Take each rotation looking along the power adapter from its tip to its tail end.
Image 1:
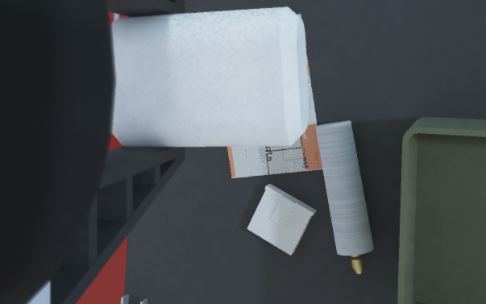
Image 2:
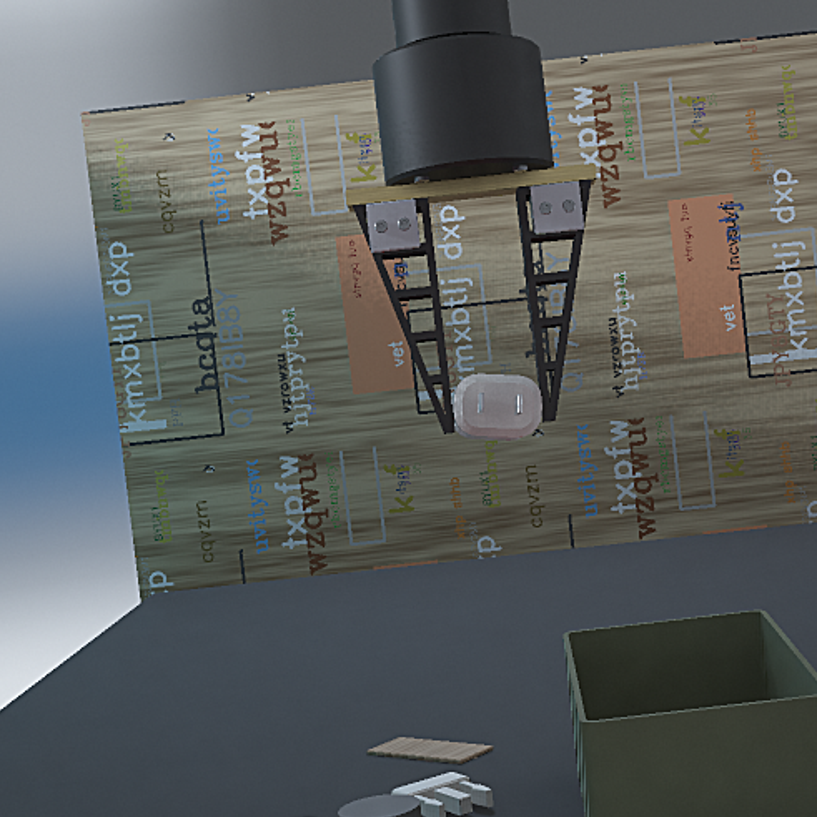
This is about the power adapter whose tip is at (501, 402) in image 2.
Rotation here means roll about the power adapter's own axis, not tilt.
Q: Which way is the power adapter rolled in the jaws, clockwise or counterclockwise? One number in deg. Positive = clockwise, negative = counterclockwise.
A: +9
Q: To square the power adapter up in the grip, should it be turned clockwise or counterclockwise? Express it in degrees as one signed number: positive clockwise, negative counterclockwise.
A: -9
